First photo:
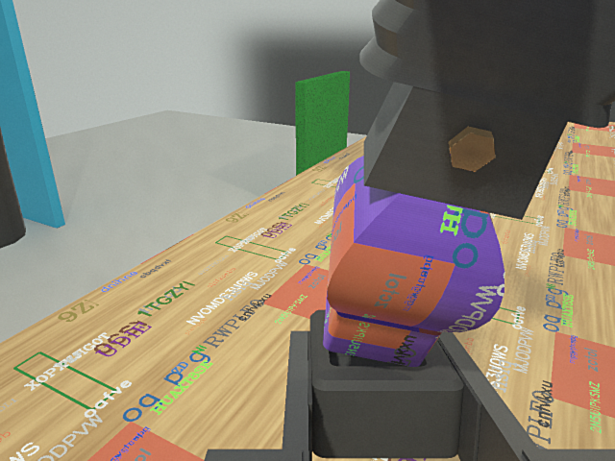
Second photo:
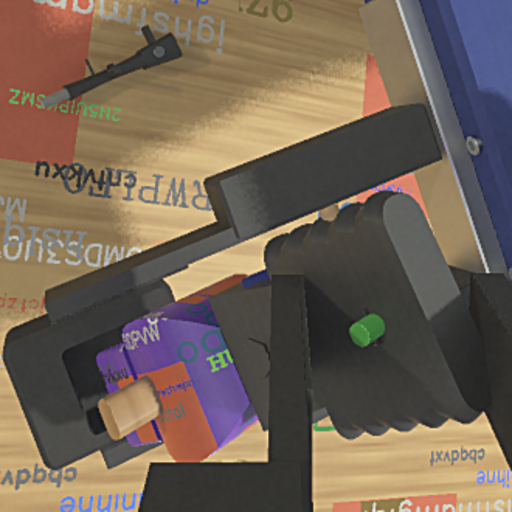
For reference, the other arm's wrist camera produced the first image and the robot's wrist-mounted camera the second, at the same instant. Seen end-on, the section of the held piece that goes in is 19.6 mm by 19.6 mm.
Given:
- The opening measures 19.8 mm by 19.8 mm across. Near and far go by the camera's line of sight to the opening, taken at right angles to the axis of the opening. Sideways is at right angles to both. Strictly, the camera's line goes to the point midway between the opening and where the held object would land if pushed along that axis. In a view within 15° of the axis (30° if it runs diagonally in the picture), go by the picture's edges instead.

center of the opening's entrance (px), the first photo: x=372, y=343
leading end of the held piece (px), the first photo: x=370, y=320
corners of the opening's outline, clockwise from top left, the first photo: x=325, y=324, x=407, y=324, x=428, y=366, x=330, y=366
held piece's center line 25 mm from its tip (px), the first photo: x=411, y=235
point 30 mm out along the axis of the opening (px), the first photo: x=377, y=210
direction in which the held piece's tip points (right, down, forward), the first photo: [-0.19, 0.72, 0.67]
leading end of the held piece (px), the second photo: x=148, y=381
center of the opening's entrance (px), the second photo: x=120, y=375
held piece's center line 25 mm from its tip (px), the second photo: x=218, y=361
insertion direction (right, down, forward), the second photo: [-0.30, 0.02, 0.95]
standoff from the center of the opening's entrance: 7.7 mm
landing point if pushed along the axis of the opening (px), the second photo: x=143, y=371
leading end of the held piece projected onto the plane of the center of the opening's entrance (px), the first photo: x=369, y=354
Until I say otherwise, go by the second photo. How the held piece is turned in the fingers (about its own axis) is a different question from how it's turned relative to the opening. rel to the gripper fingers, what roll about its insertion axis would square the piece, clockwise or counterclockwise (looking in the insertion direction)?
clockwise
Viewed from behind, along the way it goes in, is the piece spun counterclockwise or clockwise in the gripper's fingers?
counterclockwise
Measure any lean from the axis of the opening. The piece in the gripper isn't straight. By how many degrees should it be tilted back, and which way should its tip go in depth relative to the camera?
11°, tip toward the camera
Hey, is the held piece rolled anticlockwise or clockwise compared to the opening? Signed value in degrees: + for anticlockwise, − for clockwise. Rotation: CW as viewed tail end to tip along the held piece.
-2
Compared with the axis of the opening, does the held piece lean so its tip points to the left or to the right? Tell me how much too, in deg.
30° left
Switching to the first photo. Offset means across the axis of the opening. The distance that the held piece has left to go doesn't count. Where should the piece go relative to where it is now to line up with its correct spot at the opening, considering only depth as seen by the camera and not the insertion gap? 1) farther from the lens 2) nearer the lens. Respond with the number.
1
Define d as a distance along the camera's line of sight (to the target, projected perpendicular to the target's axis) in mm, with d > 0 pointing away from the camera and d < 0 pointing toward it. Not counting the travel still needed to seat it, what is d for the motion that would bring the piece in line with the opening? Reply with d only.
5.0
